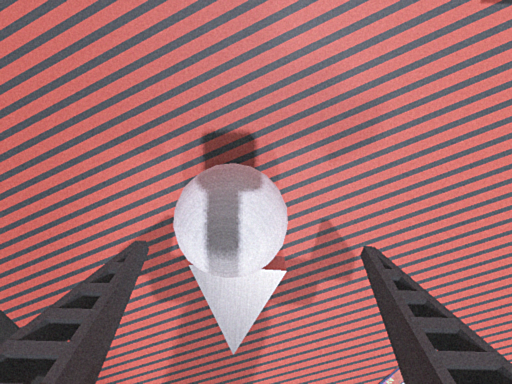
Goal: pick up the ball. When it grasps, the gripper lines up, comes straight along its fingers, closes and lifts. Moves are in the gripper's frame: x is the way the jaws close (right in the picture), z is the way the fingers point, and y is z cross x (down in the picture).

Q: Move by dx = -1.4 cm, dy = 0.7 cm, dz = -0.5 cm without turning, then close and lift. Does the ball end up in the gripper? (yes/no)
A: no

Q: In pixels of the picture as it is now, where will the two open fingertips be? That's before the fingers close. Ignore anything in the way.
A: (117, 263) and (331, 269)
